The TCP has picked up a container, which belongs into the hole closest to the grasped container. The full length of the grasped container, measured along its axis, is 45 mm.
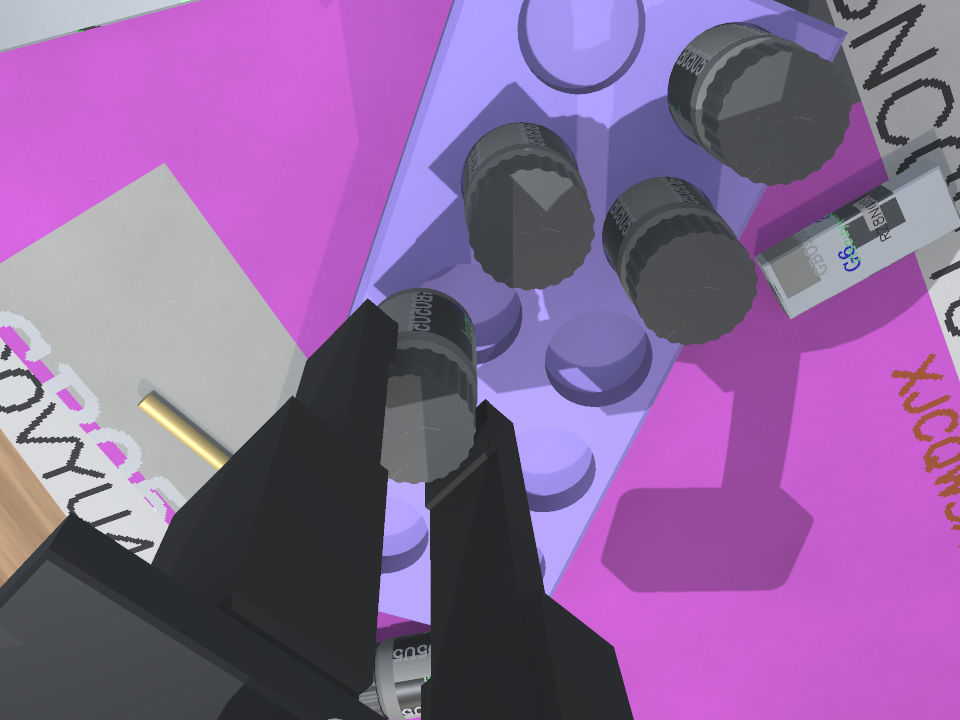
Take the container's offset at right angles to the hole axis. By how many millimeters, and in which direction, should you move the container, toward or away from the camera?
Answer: 1.4 mm toward the camera
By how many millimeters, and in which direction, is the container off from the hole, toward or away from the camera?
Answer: 1.4 mm away from the camera
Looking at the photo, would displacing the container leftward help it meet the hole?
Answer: No
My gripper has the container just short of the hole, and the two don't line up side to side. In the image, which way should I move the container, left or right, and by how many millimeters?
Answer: Right, 11.2 mm
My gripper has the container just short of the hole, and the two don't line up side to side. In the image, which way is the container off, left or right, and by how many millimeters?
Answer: Left, 11.2 mm
